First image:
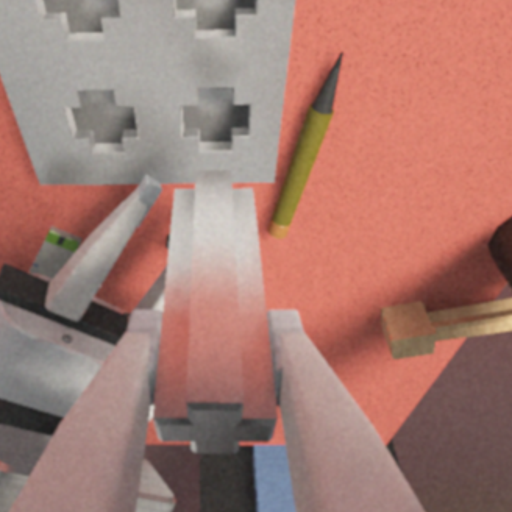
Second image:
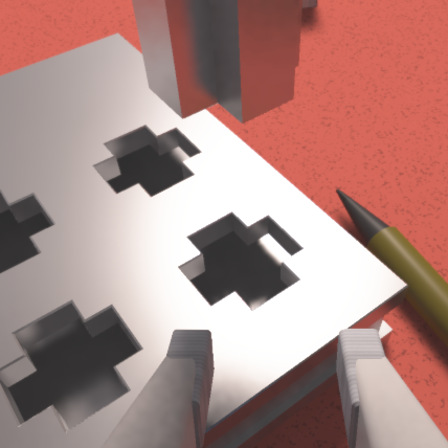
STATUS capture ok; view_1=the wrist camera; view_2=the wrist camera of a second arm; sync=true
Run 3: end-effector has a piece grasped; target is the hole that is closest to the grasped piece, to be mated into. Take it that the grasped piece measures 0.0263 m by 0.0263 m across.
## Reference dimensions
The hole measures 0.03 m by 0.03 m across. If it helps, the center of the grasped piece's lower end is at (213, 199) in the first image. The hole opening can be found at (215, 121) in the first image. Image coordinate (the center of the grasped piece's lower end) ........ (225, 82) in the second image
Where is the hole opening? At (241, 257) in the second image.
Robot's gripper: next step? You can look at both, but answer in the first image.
It's lined up and straight, so slide it straight in.
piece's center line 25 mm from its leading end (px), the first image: (214, 251)
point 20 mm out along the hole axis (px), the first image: (216, 146)
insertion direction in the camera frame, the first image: [0.02, -0.71, 0.70]
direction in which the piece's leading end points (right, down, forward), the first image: [0.02, -0.72, 0.70]
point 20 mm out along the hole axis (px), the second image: (238, 206)
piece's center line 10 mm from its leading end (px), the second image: (222, 32)
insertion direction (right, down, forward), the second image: [0.01, 0.62, 0.78]
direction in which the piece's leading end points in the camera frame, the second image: [0.01, 0.62, 0.78]
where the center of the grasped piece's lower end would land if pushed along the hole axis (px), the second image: (237, 258)
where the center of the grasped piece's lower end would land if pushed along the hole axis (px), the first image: (213, 121)

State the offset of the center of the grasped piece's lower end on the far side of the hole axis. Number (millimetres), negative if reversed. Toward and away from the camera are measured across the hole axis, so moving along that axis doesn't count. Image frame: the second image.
-0.3

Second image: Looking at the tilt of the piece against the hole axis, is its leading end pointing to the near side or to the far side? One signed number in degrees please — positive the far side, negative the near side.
0
